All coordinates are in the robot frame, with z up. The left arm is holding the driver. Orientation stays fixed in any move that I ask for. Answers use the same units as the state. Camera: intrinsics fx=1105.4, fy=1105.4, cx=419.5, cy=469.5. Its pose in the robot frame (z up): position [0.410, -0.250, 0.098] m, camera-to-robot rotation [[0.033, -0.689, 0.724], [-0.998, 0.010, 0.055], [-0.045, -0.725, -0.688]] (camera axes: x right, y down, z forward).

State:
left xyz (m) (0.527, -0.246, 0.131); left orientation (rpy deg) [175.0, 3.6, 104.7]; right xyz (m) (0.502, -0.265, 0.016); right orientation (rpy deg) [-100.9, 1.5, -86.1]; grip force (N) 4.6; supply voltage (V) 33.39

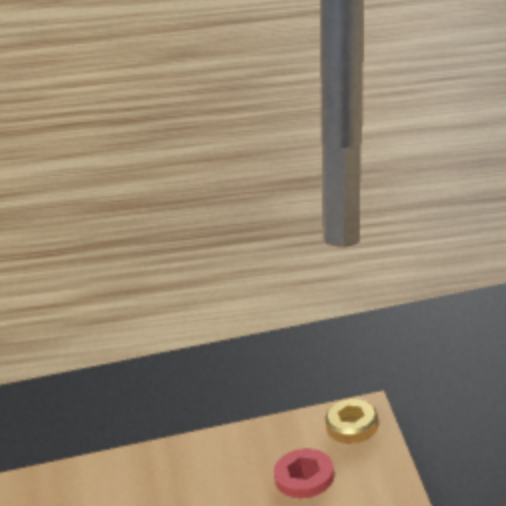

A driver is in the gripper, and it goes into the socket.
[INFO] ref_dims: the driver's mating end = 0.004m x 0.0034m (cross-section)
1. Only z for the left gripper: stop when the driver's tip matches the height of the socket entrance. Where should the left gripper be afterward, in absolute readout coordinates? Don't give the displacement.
(0.527, -0.246, 0.101)
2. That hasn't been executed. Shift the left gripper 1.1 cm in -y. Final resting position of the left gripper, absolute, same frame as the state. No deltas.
(0.527, -0.257, 0.131)
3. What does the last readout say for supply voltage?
33.39 V
